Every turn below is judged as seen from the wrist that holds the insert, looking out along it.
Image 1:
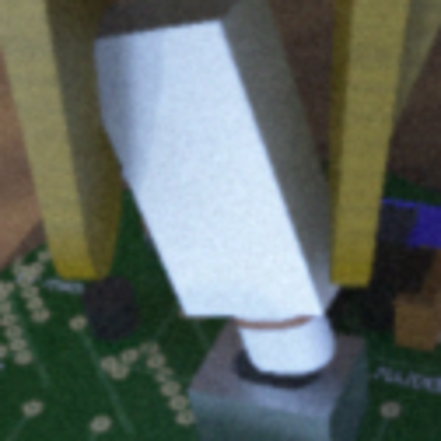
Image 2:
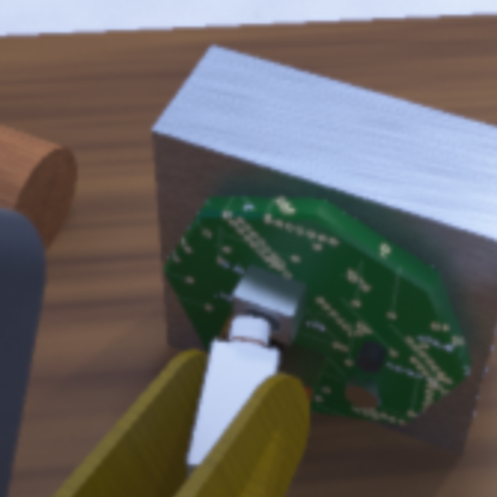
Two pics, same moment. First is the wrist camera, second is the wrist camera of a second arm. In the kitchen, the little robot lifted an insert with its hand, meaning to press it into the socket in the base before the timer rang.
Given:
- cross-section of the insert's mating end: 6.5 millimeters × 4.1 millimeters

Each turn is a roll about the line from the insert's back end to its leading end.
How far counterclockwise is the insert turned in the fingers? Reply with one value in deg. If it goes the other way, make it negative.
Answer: -23.3
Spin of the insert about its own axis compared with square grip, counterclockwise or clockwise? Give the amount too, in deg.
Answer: 23.3° clockwise
